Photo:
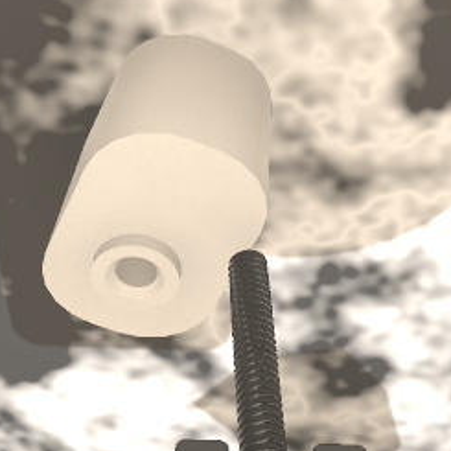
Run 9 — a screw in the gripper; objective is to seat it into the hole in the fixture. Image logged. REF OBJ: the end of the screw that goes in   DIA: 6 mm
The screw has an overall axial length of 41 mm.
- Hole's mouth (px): (134, 278)
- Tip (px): (247, 262)
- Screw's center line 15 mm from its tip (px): (254, 346)
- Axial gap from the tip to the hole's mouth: 1.6 mm
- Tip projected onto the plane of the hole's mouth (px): (248, 255)
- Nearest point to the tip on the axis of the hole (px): (133, 286)
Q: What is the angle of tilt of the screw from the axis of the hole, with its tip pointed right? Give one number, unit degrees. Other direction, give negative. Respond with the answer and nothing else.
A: -6
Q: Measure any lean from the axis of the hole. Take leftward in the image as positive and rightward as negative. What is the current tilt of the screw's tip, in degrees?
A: 6°
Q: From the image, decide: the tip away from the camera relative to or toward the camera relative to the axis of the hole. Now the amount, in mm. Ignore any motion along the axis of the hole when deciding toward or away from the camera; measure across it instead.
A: 8.1 mm toward
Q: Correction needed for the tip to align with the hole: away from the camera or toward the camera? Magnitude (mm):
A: 8.1 mm away
